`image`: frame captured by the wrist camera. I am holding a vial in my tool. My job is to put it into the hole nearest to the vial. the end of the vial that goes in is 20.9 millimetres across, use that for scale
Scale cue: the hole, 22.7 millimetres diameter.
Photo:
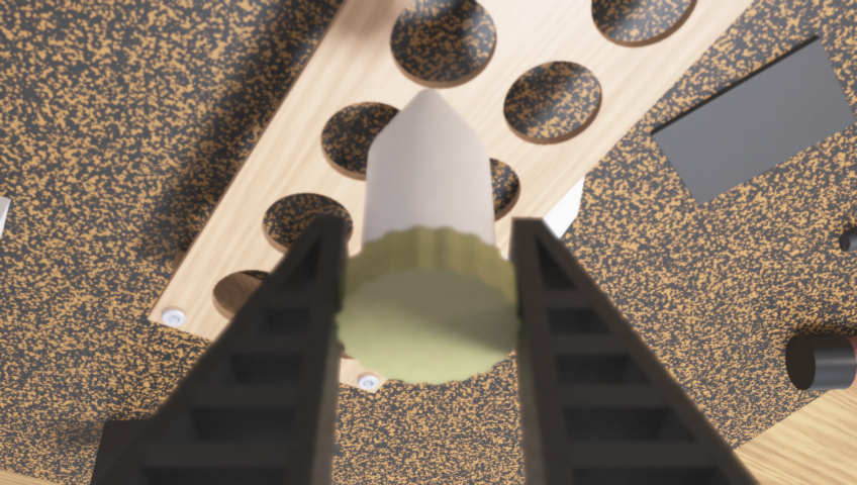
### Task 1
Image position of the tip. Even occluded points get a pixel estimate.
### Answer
(428, 99)
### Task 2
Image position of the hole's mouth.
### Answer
(443, 43)
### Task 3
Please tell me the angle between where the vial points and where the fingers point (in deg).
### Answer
0
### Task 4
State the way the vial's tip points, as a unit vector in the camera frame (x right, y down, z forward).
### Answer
[0.00, -0.71, 0.71]
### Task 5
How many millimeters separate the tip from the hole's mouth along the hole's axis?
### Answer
22.9 mm
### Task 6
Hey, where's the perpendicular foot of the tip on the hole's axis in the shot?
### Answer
(454, 104)
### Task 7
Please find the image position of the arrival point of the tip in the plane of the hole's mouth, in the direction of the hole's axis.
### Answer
(419, 38)
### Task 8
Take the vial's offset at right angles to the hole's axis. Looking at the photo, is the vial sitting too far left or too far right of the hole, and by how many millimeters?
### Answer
Too far left, 4.8 mm
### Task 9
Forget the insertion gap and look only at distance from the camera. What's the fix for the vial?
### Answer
Move it away from the camera.
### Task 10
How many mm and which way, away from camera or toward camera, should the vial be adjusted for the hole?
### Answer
2.0 mm away from the camera.
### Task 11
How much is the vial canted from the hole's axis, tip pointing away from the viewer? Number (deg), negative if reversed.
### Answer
-1
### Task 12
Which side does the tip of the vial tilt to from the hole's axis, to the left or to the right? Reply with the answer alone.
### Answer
right
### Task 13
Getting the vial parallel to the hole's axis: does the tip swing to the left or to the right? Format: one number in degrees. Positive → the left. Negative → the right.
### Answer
+5
